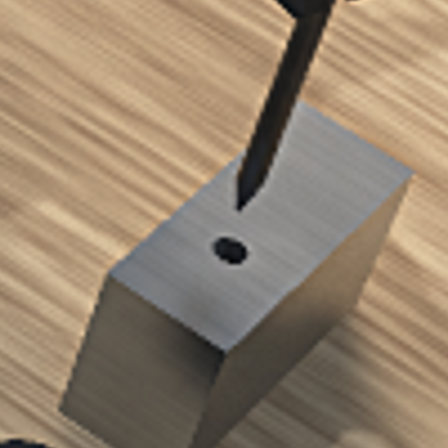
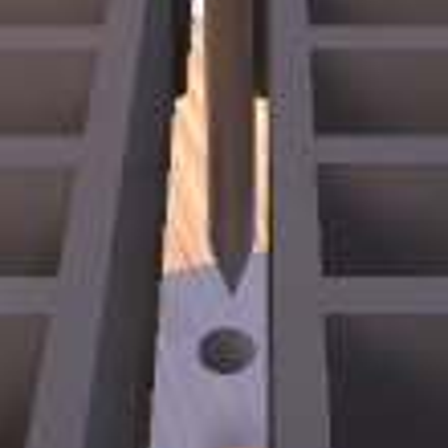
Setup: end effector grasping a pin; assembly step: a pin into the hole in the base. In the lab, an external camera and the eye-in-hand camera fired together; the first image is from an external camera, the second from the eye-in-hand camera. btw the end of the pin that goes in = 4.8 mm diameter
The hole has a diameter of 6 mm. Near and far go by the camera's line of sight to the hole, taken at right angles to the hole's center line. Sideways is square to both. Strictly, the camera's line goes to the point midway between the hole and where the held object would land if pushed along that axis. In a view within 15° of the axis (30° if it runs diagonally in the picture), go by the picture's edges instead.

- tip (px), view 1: (238, 210)
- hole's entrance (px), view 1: (230, 250)
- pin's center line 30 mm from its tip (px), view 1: (291, 74)
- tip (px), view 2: (231, 293)
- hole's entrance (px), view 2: (226, 350)
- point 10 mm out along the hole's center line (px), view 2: (225, 277)
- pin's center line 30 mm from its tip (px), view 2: (230, 43)
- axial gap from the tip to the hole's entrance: 8.8 mm
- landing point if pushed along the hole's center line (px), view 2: (232, 358)
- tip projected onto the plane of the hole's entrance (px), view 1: (223, 248)

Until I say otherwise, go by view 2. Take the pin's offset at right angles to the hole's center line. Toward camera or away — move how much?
1.0 mm away from the camera.

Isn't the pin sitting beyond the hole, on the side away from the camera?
No

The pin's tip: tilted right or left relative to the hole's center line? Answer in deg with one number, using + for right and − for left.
0
